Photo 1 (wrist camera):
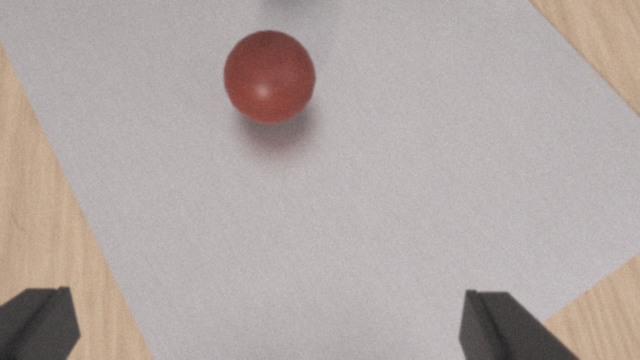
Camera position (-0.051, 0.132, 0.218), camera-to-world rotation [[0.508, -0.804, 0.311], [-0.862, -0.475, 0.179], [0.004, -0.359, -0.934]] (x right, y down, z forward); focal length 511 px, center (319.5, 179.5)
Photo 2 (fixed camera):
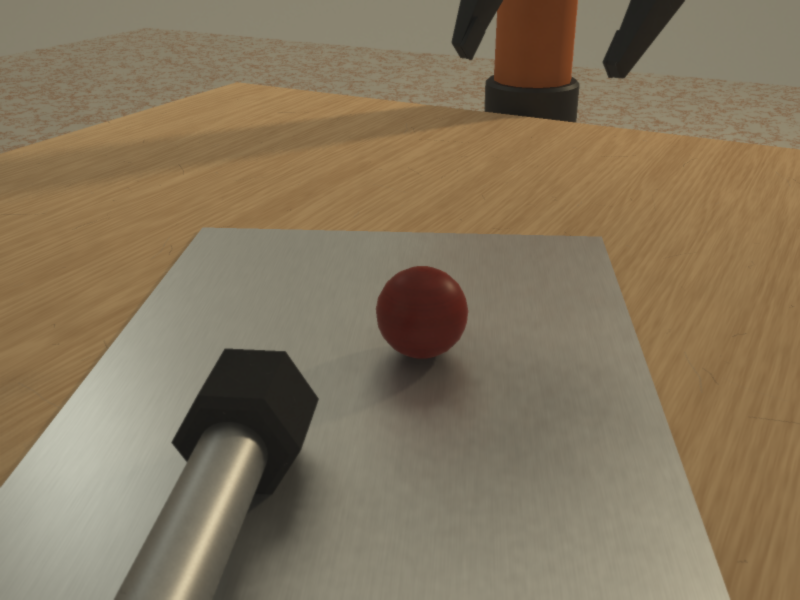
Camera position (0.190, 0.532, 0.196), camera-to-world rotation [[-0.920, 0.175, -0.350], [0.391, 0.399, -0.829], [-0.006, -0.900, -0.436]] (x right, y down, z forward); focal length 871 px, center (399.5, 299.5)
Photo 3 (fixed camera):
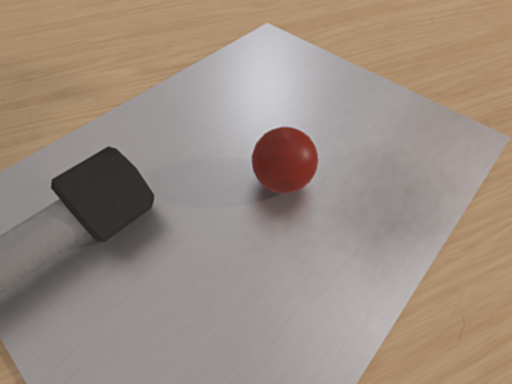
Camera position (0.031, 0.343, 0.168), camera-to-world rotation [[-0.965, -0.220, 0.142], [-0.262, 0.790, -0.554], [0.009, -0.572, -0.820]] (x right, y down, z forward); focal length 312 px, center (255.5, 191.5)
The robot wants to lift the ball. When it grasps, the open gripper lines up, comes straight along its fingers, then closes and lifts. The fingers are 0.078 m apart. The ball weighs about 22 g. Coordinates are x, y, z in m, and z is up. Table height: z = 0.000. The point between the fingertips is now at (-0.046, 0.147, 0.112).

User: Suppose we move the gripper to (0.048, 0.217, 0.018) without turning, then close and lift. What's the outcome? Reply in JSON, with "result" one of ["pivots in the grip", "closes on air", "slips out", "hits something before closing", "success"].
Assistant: {"result": "success"}
